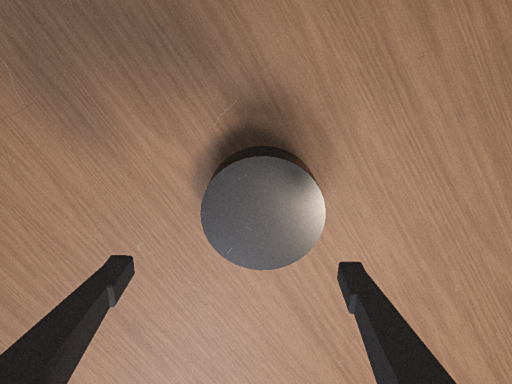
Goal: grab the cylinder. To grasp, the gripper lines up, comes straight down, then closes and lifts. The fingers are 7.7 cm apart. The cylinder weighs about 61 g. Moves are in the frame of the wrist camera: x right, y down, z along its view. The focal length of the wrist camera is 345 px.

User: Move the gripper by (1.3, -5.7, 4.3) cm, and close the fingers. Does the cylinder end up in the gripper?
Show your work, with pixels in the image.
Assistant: Open fingertips: (190, 134) and (343, 138)
Their height above the table: 0.8 cm
Way in: clear.
Between the pads: nothing. They close 0.4 cm to the side of it.
Answer: No
